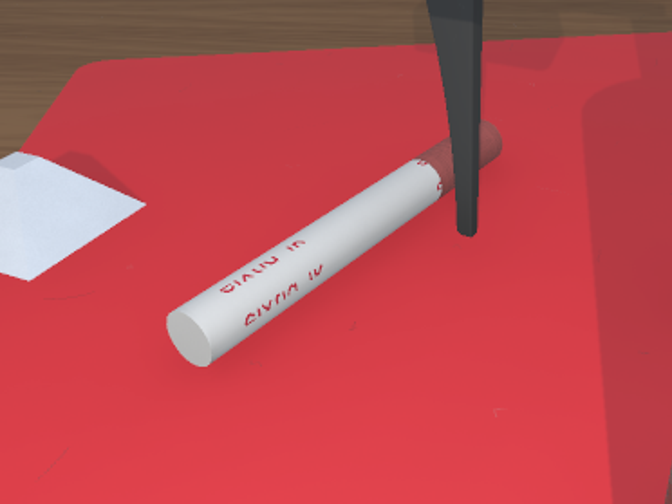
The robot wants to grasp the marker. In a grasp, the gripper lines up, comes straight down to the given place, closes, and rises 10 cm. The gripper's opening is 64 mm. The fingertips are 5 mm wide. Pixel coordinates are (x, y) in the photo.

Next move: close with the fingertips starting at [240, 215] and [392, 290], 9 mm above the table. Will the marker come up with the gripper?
Yes
